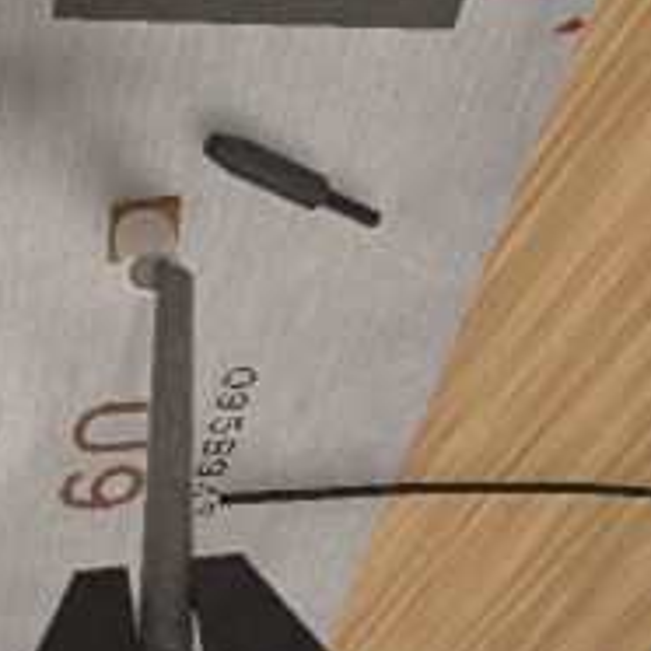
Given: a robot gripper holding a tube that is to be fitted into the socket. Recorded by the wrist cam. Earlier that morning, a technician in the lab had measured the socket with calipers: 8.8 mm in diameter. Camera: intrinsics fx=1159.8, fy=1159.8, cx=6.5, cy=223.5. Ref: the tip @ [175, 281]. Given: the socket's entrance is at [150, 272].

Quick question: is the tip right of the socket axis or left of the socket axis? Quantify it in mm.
right, 4.1 mm
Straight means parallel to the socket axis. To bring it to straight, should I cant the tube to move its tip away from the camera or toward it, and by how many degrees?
Tip toward the camera, 5°
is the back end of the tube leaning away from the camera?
no
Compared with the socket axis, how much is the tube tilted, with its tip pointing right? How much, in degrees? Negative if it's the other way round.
7
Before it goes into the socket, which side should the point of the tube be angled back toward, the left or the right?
It should be angled back toward the left.
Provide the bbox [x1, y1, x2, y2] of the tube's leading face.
[156, 265, 194, 297]
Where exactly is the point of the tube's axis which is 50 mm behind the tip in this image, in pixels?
[170, 463]
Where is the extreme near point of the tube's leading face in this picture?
[172, 266]
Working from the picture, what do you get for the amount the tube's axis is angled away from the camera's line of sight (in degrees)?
33°
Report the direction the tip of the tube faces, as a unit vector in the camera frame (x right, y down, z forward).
[0.14, -0.51, 0.85]
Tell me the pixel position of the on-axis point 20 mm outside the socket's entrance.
[163, 339]
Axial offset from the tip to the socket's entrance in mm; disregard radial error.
3.1 mm
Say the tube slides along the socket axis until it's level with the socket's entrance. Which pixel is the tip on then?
[173, 272]
